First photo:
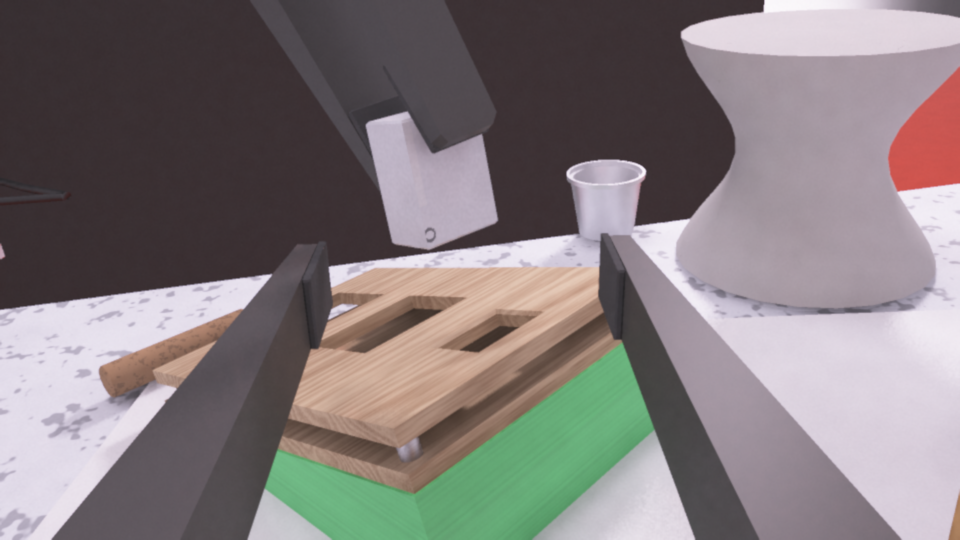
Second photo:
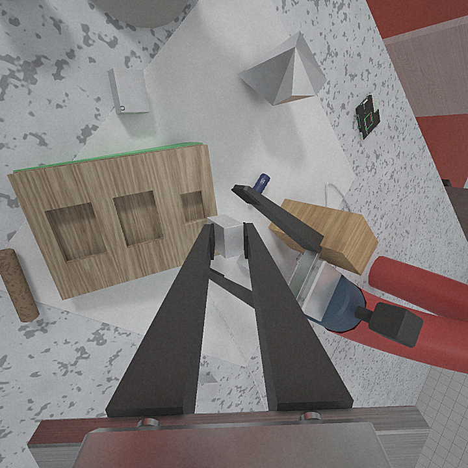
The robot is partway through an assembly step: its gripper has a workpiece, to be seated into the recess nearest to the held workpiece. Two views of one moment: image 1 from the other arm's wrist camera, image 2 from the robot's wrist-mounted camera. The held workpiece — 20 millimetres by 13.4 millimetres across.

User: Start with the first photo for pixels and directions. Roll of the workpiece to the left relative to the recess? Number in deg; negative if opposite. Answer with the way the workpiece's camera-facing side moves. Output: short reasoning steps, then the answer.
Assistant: Across its leading end, its midline runs from (412, 246) to (477, 221)
Matched to the recess, that would run from (414, 247) to (475, 221)
So it's rolled about 5° to the left
Answer: 5
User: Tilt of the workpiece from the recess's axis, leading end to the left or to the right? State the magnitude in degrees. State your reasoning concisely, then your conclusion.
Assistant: Leading end at (445, 233)
10 mm back along its center line: (437, 190)
If it were straight, that would be at (433, 190)
The difference has a component of 3.3 px to the right
At about 4.54 px/mm, that's 3.3 / 4.54 = 0.7 mm
Its rear end leans asin(0.7 / 10) = 4° that way, so its leading end points to the left
Answer: 4° left
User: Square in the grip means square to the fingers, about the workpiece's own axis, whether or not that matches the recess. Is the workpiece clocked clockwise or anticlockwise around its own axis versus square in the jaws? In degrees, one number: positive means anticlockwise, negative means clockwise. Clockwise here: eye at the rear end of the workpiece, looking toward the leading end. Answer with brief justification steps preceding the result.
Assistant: Across its leading end, its midline runs from (412, 246) to (477, 221)
Square in the fingers, that would run from (411, 246) to (477, 221)
So it's rolled about 1° anticlockwise
Answer: 1
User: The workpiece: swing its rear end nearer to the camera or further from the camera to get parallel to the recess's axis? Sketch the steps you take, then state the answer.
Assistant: If it were straight, the workpiece would be seen about 79° from end-on
It's seen about 76° from end-on
Its rear end leans 79 - 76 = 3° nearer to the camera, so its leading end points further from the camera
Answer: further
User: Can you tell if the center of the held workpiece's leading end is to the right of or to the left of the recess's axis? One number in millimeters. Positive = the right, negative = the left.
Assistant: -3.3
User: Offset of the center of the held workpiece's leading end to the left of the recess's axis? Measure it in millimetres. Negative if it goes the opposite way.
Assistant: 3.3
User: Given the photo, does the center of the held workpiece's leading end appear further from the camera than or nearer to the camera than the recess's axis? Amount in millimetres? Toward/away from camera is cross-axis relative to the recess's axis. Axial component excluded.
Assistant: 12.0 mm nearer
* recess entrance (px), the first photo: (487, 329)
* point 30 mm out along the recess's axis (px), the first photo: (455, 213)
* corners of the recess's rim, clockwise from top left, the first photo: (434, 345), (495, 310), (539, 312), (478, 350)
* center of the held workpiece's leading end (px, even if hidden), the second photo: (216, 229)
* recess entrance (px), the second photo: (193, 207)
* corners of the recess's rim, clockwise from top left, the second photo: (181, 195), (201, 191), (205, 218), (186, 223)
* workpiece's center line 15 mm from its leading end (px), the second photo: (225, 235)
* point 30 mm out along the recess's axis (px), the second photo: (205, 218)
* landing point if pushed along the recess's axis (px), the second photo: (204, 218)
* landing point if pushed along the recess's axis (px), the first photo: (478, 348)
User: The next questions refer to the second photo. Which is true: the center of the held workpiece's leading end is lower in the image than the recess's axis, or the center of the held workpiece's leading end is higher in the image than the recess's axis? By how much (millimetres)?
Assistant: 9.3 mm lower
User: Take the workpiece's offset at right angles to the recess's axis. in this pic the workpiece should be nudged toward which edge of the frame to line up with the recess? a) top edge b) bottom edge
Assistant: a
